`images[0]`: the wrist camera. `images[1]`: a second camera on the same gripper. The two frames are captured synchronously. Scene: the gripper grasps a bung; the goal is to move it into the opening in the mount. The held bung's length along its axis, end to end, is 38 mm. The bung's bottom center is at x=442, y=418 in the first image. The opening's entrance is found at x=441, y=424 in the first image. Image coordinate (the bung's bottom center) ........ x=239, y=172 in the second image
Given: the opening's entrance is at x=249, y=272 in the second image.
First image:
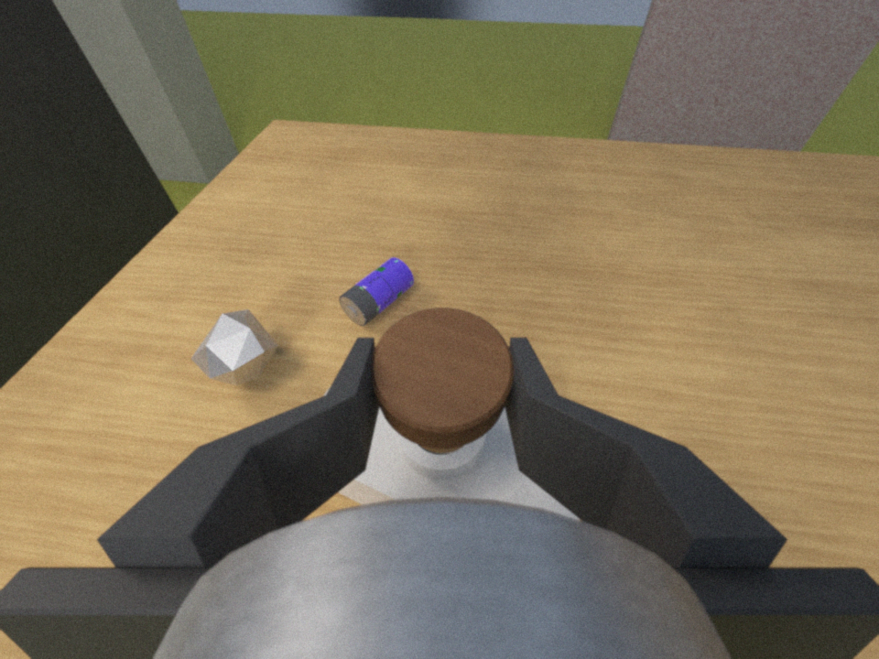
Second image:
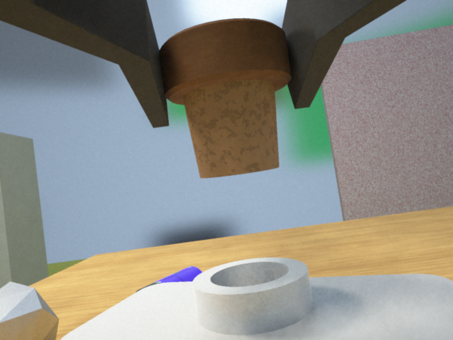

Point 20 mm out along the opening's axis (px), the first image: x=441, y=401
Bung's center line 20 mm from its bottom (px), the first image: x=442, y=391
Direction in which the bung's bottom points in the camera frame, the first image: [0.00, 0.58, 0.82]
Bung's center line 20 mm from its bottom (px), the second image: x=230, y=105
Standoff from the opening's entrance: 33.7 mm
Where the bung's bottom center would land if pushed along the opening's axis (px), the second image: x=256, y=285
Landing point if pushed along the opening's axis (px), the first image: x=442, y=457
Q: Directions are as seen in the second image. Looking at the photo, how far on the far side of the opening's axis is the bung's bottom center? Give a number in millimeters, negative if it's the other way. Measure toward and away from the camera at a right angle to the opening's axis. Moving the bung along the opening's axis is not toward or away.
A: -14.1
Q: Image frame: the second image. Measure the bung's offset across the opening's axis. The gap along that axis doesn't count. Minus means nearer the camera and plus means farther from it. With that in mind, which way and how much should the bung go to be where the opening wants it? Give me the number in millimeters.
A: +14.1 mm
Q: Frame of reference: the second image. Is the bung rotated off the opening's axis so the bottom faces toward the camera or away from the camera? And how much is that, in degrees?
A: Away, 5.0°
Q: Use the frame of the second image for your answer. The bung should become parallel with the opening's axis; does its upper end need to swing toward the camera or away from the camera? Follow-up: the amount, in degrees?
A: Away, 5.0°
